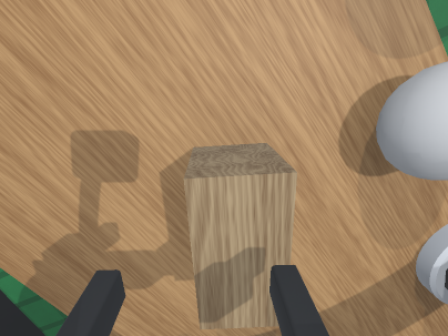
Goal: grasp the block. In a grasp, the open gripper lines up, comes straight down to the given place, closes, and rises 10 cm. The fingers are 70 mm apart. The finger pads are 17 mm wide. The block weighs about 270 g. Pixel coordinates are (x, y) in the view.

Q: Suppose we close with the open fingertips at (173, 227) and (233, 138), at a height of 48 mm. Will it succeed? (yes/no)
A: no
